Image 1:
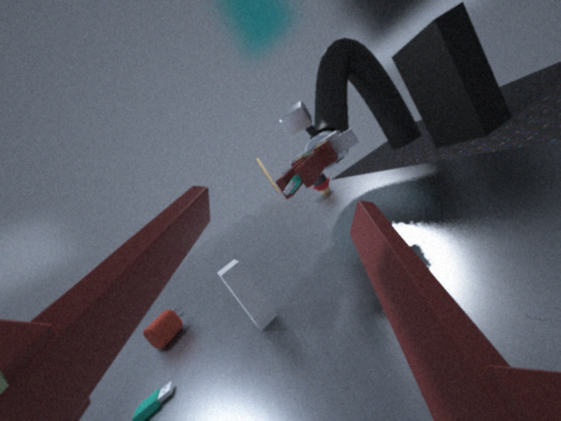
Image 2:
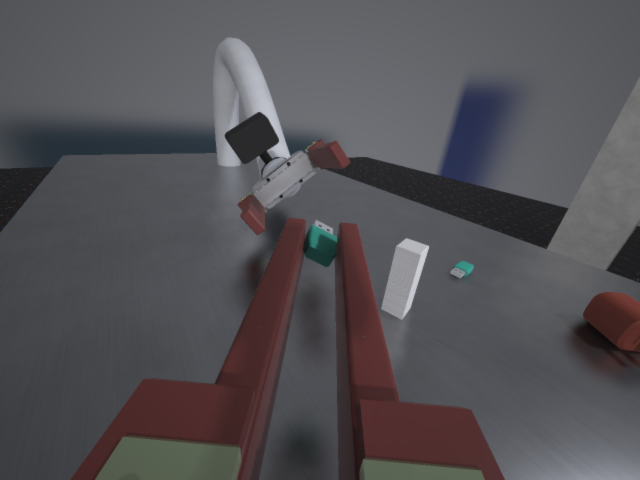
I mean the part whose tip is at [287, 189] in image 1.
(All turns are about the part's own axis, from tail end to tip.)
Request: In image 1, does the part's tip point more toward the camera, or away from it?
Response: Toward

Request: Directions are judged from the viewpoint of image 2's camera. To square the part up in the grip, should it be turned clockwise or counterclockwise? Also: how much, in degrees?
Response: Counterclockwise, 24°

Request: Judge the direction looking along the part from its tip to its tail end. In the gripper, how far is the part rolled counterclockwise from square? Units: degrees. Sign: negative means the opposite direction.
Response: 24
